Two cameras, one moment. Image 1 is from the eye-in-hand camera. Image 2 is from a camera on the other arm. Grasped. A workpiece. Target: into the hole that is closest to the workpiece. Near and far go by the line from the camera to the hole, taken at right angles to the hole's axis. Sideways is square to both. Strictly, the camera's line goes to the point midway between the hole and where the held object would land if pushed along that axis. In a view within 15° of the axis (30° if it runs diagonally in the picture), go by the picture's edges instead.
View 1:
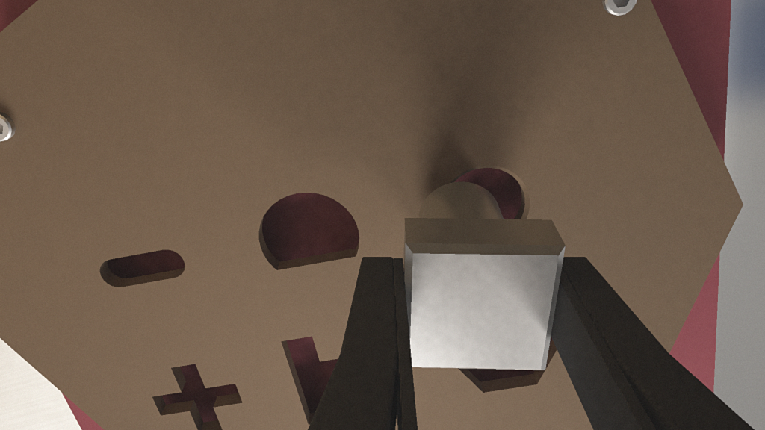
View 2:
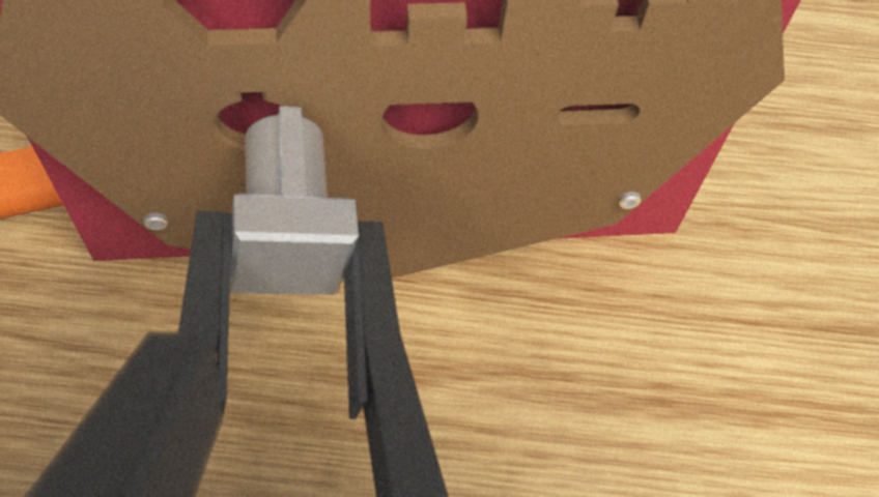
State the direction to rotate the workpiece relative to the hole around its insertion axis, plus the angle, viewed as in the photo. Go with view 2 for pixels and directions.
counterclockwise, 11°
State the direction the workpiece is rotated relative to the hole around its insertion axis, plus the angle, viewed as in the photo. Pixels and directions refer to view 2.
clockwise, 11°
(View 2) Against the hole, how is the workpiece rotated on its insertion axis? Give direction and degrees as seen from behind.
Clockwise 11°
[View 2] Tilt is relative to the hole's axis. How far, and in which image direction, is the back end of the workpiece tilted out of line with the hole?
2° to the right
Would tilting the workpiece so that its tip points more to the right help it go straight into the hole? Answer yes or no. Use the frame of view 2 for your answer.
yes
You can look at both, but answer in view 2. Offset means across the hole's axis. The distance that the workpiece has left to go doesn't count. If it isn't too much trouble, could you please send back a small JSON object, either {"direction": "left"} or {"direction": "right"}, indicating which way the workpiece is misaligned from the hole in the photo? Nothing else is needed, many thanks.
{"direction": "right"}
